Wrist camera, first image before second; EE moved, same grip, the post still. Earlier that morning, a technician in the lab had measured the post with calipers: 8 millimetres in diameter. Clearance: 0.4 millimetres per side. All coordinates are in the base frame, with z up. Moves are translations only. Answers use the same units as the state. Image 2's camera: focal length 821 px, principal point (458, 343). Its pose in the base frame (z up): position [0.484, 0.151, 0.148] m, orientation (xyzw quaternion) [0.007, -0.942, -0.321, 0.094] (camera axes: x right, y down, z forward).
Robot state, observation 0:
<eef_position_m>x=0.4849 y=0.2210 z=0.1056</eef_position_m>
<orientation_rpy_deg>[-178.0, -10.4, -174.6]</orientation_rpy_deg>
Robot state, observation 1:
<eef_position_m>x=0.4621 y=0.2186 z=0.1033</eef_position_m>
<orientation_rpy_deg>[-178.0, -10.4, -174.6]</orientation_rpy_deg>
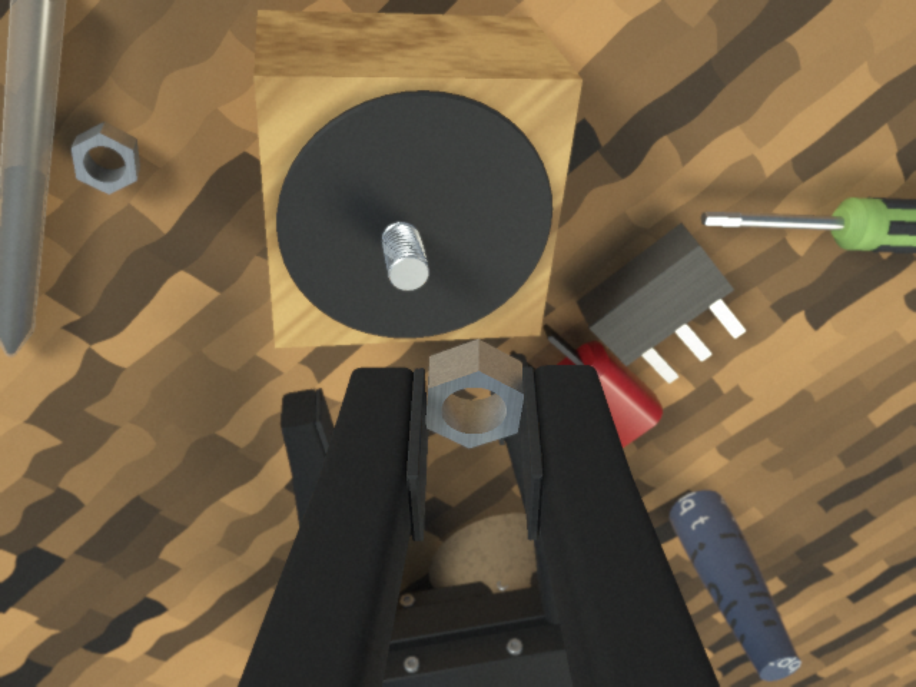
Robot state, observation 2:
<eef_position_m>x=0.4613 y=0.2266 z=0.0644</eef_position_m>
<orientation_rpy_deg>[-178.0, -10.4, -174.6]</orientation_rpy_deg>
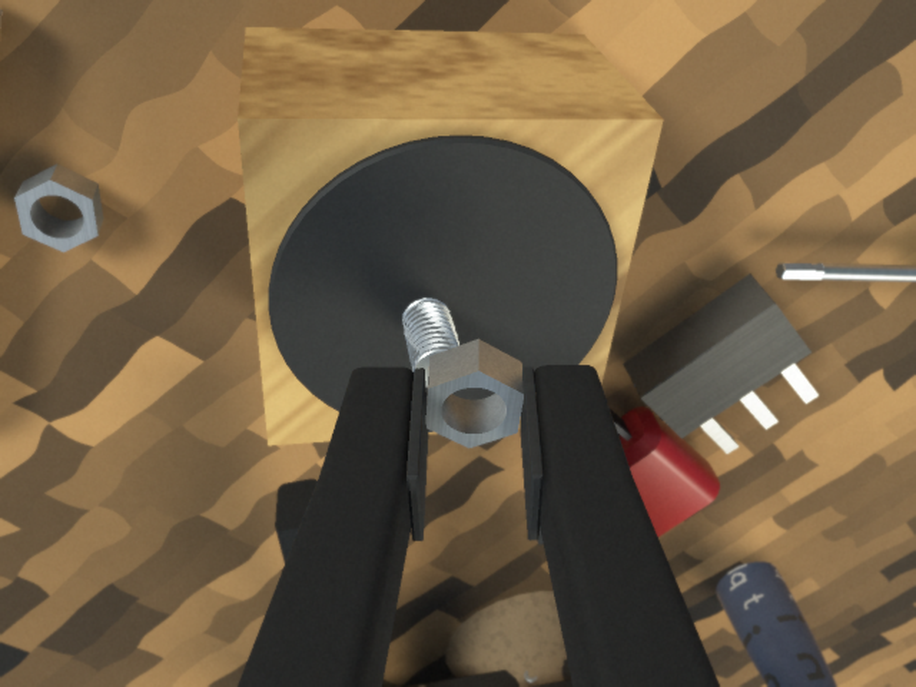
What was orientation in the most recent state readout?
[-178.0, -10.4, -174.6]
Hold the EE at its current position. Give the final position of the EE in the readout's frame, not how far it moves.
x=0.4613 y=0.2266 z=0.0644
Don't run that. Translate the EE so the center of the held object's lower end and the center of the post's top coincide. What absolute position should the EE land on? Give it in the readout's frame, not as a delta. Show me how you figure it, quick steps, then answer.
Now at x=0.4613 y=0.2266 z=0.0644
Move by x=0.0038 y=0.0031 z=-0.0057
x: 0.4613 + 0.0038 = 0.4651
y: 0.2266 + 0.0031 = 0.2297
z: 0.0644 - 0.0057 = 0.0587
=> x=0.4651 y=0.2297 z=0.0587
